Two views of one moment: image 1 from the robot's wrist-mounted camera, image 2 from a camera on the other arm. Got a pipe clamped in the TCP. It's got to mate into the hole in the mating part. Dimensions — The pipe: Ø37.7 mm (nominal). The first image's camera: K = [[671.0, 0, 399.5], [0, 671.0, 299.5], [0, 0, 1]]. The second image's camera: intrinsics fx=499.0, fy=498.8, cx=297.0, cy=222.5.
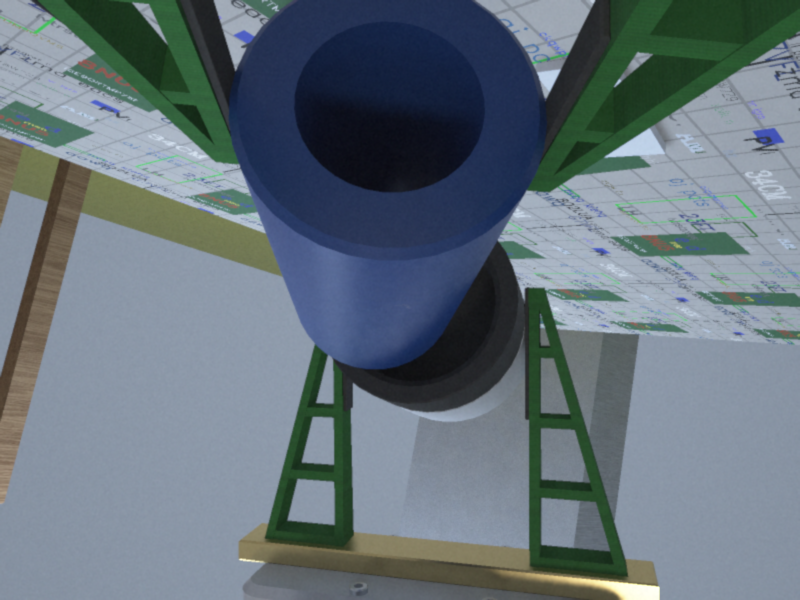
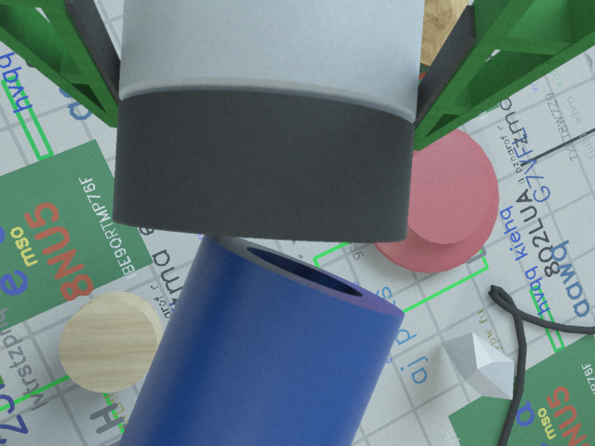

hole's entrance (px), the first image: [414, 300]
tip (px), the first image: [374, 289]
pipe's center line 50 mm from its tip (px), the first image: [381, 207]
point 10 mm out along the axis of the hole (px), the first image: [404, 289]
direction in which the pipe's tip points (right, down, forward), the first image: [-0.06, 0.25, 0.97]
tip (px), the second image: [304, 270]
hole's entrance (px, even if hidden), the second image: [262, 228]
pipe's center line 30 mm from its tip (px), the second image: [240, 426]
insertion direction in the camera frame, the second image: [0.07, -1.00, -0.04]
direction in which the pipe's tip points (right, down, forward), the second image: [0.38, -0.93, -0.01]
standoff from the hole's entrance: 7.1 mm
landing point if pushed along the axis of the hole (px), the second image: [307, 231]
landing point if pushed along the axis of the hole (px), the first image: [383, 297]
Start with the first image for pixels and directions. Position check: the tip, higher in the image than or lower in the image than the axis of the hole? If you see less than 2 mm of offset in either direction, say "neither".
neither
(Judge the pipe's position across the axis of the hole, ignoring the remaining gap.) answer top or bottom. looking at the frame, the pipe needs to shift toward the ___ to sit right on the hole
bottom
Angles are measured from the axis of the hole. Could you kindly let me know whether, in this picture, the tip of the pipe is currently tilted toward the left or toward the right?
The tip is tilted toward the left.
